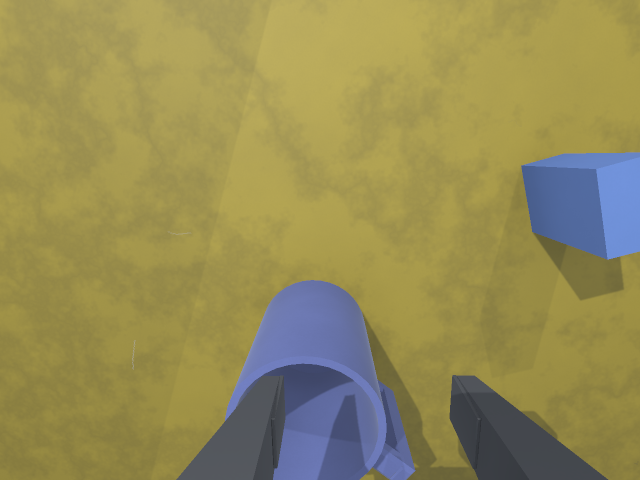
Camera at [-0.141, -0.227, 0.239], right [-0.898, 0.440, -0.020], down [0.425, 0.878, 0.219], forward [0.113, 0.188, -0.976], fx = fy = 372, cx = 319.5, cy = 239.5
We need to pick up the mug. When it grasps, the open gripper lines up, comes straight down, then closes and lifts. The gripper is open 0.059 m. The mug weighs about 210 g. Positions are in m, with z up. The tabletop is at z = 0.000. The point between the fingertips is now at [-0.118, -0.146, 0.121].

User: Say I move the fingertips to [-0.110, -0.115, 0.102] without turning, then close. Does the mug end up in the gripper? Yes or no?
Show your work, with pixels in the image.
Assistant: Open fingertips: [306, 433] and [445, 433]
Their height above the table: 0.102 m
Way in: clear.
Between the pads: nothing. They close 0.004 m short of it.
Answer: No

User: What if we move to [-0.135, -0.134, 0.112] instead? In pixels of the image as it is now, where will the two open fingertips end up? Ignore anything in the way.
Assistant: [341, 389] and [496, 388]

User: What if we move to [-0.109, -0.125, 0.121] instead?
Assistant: [289, 450] and [449, 451]

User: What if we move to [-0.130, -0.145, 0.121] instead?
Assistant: [316, 385] and [484, 384]

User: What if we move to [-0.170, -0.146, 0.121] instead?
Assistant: [419, 339] and [594, 338]
